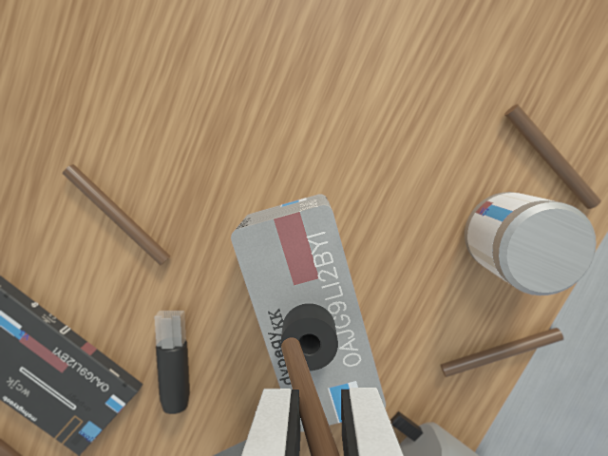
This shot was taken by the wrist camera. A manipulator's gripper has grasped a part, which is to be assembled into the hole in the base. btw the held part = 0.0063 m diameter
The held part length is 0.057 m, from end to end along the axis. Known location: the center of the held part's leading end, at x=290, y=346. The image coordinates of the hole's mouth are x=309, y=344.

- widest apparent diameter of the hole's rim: 22 px
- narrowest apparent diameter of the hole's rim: 20 px
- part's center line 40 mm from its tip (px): x=319, y=438
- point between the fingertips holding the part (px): x=320, y=411
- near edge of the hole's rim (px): x=309, y=334
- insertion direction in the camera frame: [0.00, -0.20, 0.98]
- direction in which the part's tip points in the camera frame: [-0.20, -0.27, 0.94]
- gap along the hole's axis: 8.9 mm
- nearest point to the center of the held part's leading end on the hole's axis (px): x=309, y=357
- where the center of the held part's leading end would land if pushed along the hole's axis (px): x=291, y=333
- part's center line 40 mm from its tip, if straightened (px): x=284, y=429
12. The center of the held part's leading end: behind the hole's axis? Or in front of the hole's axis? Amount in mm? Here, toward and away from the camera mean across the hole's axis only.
in front, 4.1 mm
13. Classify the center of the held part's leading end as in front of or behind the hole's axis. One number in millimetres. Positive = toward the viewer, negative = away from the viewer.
4.1
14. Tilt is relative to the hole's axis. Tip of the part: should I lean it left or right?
Right.
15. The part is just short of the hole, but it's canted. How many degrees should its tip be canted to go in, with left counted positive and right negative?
-12°
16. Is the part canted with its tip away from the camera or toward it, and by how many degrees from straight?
Tip toward the camera, 4°
